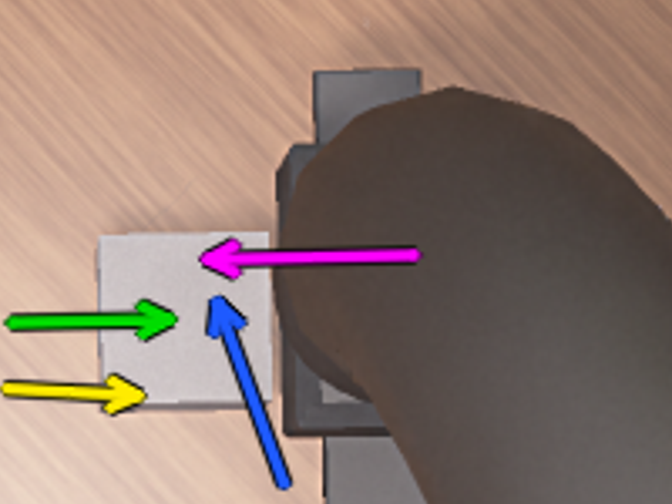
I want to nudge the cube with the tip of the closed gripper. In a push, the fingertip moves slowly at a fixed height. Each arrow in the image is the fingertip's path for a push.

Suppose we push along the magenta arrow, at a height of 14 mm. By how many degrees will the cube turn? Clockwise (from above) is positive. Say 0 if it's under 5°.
-15

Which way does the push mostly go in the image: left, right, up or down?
left
